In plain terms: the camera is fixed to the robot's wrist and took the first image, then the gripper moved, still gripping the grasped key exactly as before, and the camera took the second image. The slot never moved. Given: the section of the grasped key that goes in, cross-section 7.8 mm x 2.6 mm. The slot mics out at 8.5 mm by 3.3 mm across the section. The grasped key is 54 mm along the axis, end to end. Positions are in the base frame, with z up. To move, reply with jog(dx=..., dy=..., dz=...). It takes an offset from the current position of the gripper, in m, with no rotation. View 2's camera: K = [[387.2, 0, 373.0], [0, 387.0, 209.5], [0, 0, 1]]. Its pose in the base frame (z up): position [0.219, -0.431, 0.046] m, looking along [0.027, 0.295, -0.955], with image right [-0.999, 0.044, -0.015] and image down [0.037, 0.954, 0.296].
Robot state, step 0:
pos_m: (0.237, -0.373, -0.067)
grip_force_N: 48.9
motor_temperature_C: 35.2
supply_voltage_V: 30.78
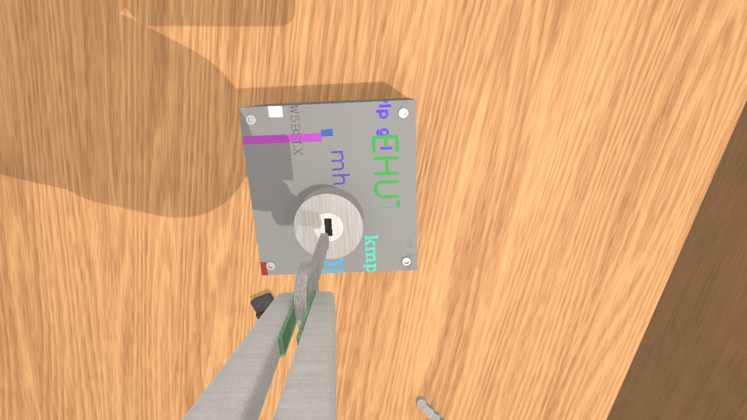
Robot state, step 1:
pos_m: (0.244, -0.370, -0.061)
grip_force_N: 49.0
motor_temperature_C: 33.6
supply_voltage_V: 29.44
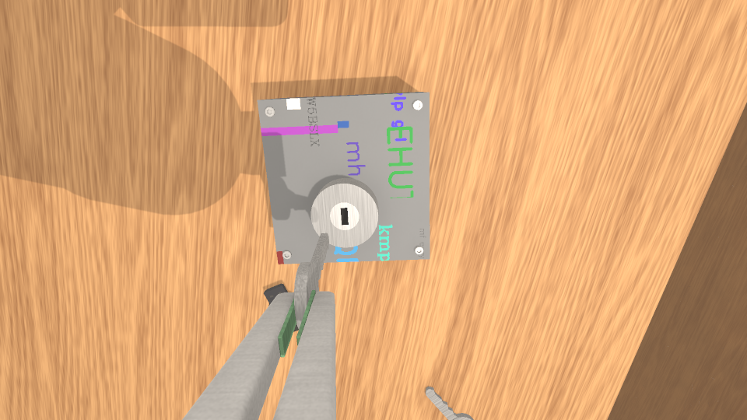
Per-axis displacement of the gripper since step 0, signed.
(0.007, 0.003, 0.006)
